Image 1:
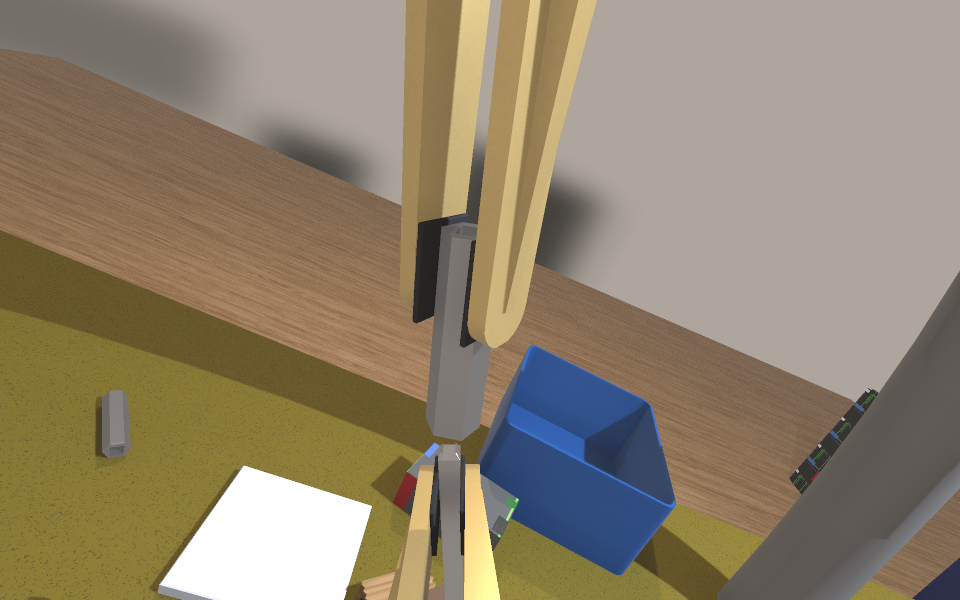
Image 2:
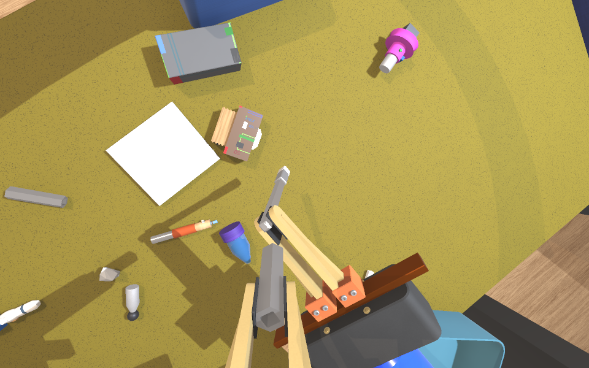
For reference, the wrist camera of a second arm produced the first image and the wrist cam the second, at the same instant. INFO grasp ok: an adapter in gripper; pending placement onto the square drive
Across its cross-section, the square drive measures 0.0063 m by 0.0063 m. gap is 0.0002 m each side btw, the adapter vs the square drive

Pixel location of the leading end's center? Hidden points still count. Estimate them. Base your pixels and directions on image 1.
(452, 422)
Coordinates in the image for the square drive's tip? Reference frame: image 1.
(449, 448)
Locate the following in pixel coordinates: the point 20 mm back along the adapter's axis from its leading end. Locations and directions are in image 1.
(460, 355)
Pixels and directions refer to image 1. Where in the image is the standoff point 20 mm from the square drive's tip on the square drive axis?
(447, 388)
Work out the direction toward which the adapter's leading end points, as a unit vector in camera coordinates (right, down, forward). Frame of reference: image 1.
[-0.12, 0.90, 0.42]
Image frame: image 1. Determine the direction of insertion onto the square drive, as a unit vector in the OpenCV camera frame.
[0.00, 0.93, 0.37]
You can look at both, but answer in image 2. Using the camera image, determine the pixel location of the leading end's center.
(272, 252)
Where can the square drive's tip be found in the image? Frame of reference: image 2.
(264, 227)
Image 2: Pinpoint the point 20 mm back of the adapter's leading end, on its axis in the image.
(272, 274)
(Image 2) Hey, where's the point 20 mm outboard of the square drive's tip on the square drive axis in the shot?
(258, 245)
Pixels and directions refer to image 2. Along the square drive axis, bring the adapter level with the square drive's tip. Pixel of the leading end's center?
(276, 237)
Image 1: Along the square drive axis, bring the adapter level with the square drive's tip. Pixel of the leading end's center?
(453, 474)
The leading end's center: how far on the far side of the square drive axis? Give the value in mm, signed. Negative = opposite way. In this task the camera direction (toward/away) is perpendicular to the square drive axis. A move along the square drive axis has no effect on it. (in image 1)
-10.2
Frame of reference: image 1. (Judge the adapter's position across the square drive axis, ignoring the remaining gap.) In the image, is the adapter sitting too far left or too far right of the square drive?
Right
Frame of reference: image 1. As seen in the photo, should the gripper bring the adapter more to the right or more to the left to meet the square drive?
It should bring it more to the left.
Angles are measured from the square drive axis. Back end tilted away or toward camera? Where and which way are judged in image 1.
toward
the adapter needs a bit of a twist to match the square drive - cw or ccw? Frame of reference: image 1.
ccw
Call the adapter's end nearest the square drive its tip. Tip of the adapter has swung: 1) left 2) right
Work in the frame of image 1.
1
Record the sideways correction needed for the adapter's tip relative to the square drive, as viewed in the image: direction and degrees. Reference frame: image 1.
Right, 7°
